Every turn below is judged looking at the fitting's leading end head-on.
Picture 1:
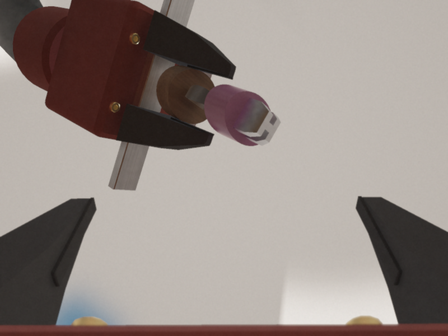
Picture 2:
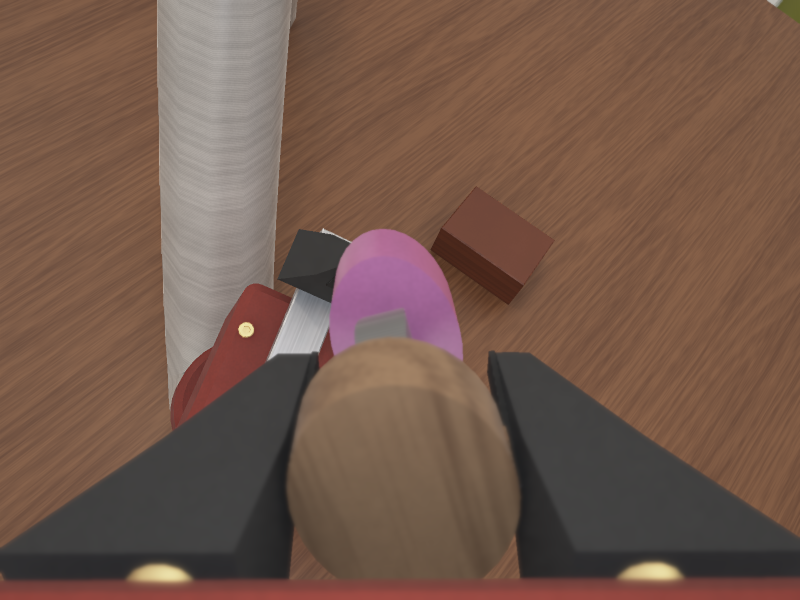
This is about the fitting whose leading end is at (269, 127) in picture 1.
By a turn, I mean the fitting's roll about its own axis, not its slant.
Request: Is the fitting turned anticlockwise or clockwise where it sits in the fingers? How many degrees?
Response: clockwise, 14°
